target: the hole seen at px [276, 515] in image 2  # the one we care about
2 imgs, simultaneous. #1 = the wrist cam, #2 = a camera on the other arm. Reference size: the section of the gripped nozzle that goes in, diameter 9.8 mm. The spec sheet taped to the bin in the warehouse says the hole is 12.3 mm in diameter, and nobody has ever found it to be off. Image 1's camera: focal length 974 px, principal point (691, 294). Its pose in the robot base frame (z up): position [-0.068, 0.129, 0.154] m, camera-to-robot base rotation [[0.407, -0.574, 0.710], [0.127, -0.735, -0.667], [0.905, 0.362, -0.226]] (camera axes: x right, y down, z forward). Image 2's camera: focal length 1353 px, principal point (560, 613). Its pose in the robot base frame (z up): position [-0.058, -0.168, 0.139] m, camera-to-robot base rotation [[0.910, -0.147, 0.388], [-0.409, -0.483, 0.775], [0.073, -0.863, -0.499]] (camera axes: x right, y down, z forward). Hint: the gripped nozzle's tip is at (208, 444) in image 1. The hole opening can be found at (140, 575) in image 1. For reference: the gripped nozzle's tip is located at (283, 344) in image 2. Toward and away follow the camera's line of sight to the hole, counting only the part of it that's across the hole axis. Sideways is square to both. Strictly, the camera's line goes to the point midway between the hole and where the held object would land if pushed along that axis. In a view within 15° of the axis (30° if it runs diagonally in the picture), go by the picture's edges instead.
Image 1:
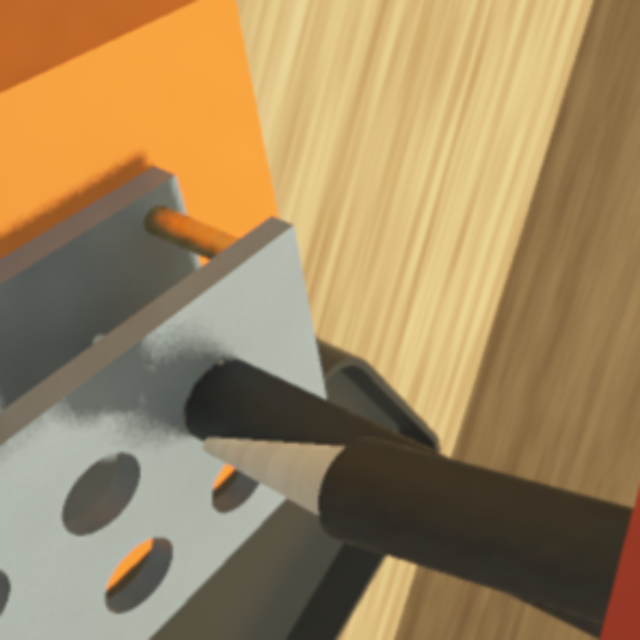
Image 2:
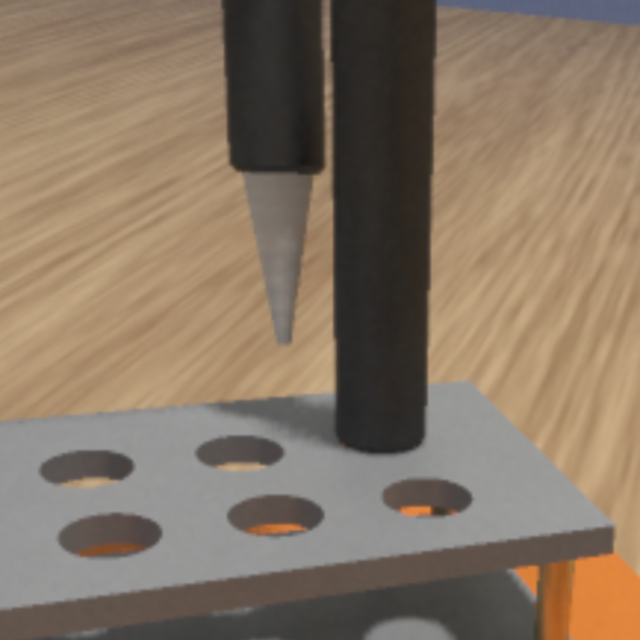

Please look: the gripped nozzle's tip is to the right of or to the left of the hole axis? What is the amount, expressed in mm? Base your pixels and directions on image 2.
right, 2 mm
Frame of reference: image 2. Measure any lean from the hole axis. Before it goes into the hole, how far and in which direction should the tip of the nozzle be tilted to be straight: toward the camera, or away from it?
12° away from the camera
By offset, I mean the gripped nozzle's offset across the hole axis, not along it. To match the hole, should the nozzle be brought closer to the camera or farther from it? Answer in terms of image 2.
Closer
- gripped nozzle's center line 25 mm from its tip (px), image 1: (359, 489)
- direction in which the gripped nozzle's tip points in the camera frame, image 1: [-0.93, -0.17, 0.33]
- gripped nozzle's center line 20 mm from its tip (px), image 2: (279, 198)
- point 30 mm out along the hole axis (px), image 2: (268, 285)
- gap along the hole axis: 12 mm
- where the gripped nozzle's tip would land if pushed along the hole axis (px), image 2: (286, 423)
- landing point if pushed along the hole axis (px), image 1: (138, 409)
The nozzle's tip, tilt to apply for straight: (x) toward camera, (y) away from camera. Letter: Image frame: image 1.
x
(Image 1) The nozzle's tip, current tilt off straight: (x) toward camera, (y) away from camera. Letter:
y
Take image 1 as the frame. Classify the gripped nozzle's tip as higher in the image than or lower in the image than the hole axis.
higher
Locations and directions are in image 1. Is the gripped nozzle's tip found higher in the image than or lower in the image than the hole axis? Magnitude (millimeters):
higher, 19 mm
